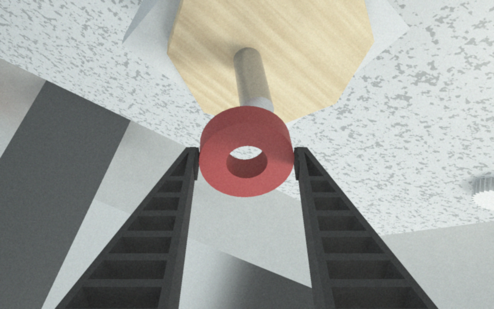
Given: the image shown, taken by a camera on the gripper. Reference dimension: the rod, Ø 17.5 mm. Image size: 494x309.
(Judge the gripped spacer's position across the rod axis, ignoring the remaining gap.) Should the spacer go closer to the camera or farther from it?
Farther
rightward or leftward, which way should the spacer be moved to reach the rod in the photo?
rightward
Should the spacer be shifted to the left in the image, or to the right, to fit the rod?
It should be shifted to the right.
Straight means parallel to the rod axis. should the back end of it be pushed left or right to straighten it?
right
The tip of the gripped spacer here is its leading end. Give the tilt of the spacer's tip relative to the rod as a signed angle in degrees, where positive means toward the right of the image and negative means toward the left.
+2°
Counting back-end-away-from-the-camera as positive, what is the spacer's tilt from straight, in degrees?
-4 degrees
